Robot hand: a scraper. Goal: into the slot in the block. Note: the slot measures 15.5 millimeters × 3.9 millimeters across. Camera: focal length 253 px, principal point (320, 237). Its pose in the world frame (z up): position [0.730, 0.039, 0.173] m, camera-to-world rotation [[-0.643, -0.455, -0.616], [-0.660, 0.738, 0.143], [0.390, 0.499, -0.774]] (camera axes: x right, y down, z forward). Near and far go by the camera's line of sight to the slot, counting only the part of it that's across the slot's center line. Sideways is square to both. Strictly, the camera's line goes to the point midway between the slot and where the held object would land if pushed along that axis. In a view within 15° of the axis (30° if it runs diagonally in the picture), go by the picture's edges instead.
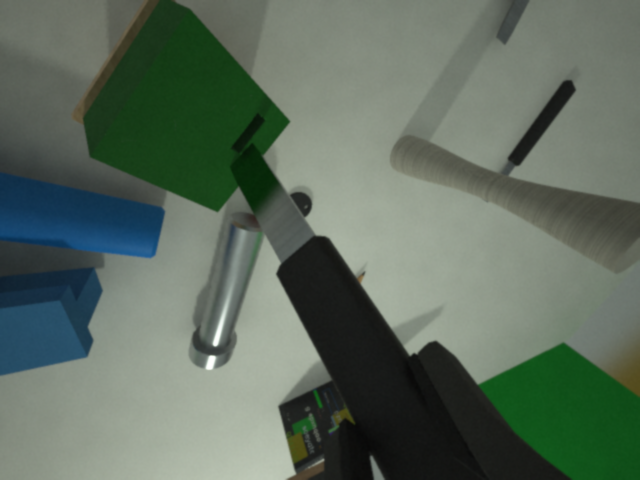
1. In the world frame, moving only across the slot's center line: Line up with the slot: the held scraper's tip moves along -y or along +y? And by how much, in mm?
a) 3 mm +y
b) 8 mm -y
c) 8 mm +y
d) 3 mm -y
b

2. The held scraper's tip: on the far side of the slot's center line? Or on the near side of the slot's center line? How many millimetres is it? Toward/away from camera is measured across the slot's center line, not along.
Far side, 3 mm

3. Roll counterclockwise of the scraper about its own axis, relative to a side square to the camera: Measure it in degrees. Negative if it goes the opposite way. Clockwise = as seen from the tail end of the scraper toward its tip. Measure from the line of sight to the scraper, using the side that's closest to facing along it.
21.8

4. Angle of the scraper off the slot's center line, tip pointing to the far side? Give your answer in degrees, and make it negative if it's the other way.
-7.4

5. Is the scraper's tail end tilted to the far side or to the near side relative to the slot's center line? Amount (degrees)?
Far side, 7.4°

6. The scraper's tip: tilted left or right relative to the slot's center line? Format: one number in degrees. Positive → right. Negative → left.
8.7

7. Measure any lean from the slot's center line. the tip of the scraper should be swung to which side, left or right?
left

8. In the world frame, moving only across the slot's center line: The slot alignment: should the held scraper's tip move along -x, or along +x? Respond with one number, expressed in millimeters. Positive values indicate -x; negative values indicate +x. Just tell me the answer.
-2

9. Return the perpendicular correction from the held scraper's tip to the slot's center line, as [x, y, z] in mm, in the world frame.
[2.0, -7.5, 0.7]

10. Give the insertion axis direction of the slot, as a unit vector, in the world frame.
[0.32, 0.00, -0.95]

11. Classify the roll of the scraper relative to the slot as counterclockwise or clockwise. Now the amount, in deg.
Counterclockwise, 1.4°

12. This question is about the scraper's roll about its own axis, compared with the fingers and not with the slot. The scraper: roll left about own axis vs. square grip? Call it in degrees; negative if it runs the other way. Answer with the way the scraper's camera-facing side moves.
0.5
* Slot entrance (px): (248, 134)
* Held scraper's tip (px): (241, 155)
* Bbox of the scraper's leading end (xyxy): [229, 142, 253, 167]
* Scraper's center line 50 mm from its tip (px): (307, 264)
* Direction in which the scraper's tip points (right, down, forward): [-0.51, -0.76, 0.42]
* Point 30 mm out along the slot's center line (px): (291, 174)
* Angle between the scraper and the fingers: 55.4°
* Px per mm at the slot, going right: 2.8
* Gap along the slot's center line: 1 mm
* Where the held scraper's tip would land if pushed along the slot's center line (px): (240, 153)
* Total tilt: 11.4°
